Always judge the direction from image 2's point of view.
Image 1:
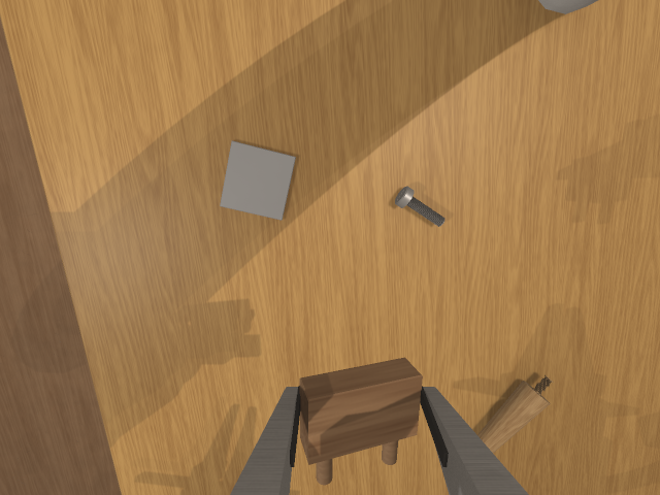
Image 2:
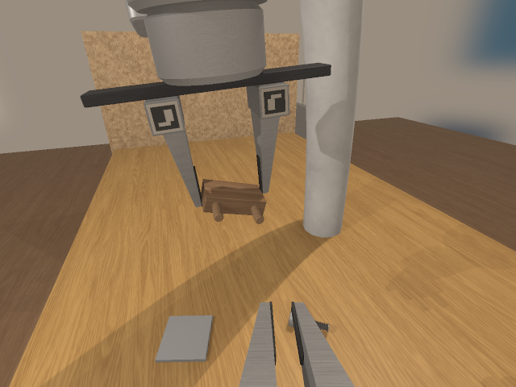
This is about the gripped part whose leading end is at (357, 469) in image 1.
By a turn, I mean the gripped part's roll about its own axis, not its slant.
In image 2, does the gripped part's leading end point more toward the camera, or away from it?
toward

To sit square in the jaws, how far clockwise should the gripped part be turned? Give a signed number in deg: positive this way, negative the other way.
-18

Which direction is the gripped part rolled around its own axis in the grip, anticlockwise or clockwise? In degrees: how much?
clockwise, 18°
